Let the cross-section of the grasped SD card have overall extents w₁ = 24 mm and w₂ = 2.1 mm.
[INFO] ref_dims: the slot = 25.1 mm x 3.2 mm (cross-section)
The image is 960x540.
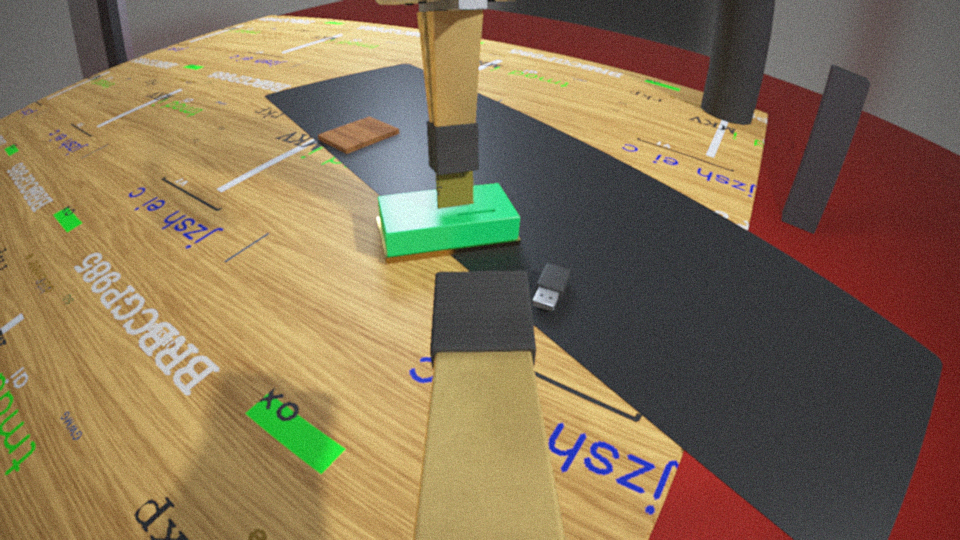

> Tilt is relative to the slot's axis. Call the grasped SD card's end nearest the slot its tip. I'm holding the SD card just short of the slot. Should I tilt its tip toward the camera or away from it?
Away from the camera.
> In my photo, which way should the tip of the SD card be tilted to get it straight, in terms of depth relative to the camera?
Away from the camera
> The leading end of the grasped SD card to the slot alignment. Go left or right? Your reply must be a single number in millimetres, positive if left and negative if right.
-13.4
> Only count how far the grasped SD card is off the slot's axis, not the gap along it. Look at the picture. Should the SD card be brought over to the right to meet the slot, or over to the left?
right
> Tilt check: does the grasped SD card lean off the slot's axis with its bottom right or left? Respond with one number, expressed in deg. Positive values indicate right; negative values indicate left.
3
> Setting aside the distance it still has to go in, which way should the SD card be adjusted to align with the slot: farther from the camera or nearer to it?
Nearer
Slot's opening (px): x=476, y=212
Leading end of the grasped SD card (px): x=455, y=205
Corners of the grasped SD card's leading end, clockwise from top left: x=437, y=208, x=472, y=202, x=473, y=203, x=437, y=209
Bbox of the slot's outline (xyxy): [456, 209, 495, 216]
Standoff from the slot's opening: 2.4 mm
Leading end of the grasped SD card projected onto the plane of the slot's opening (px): x=455, y=209
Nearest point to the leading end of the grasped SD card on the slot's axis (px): x=476, y=209
